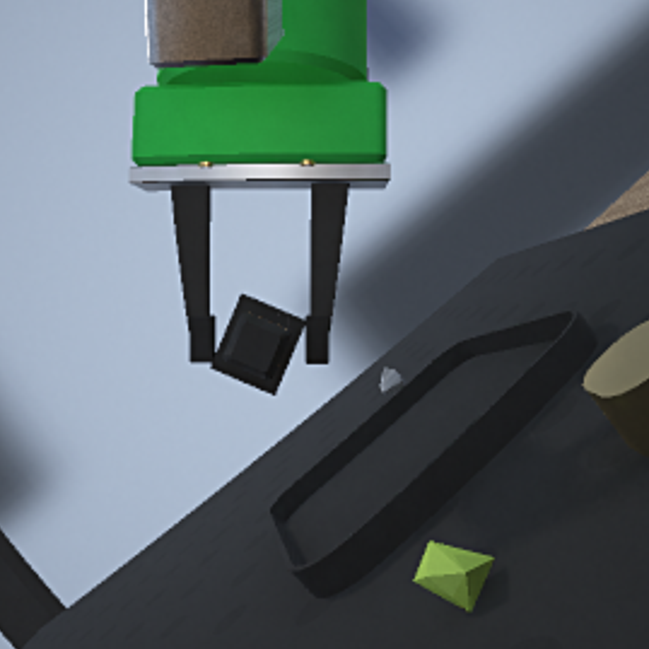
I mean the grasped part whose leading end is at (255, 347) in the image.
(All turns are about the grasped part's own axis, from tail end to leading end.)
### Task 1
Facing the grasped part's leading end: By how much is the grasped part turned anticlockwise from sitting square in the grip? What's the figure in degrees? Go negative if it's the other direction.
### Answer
-23

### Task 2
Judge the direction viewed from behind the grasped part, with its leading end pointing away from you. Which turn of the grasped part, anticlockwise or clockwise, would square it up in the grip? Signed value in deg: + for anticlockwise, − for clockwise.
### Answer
-23

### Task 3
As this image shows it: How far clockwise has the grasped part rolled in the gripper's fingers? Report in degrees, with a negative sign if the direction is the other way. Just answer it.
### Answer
+23
